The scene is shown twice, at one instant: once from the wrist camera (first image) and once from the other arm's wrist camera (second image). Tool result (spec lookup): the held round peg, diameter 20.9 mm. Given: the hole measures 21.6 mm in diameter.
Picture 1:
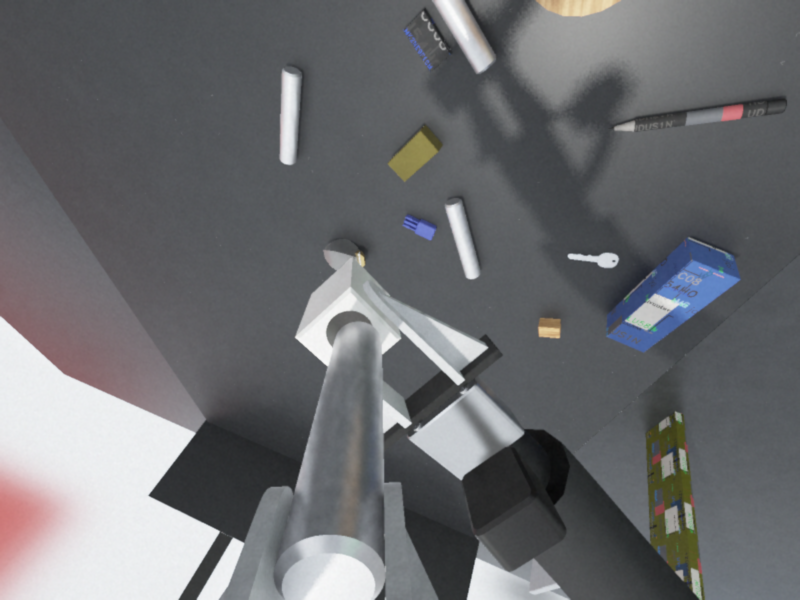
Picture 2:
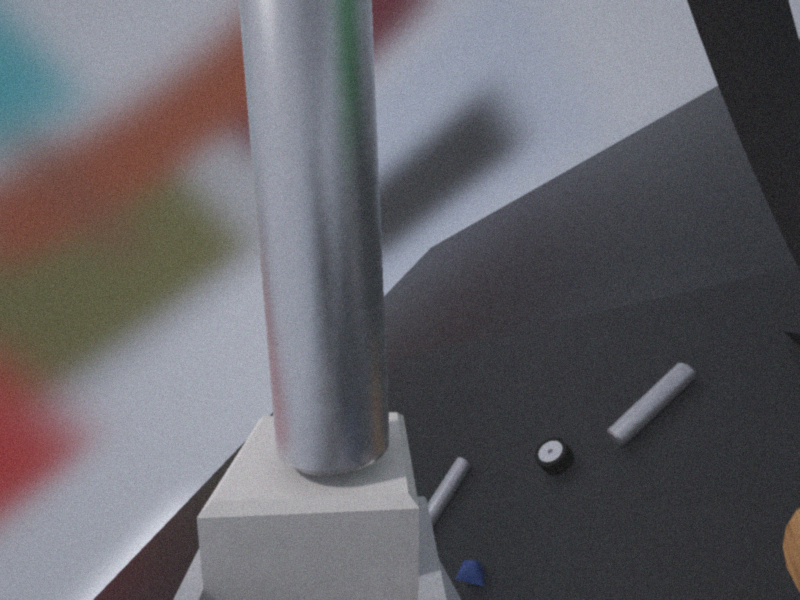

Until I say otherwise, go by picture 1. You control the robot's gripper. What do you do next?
Swing the held round peg's tail end 2.9° right, pivoting on its tip. Shift the held round peg 4.0 mm left and 3.5 mm closer to the camera. Then guide it straight in.
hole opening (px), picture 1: (349,333)
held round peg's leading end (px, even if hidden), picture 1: (358,341)
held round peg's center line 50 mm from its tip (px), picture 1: (351,402)
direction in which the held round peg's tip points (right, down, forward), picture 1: [-0.05, -0.32, 0.95]
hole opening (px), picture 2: (335,442)
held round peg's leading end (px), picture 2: (334,450)
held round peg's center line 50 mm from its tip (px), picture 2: (317,175)
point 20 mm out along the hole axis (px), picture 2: (333,347)
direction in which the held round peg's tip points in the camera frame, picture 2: [0.04, 0.99, 0.14]
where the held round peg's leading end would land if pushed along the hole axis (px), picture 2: (335,457)
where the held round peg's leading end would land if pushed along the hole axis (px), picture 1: (358,340)
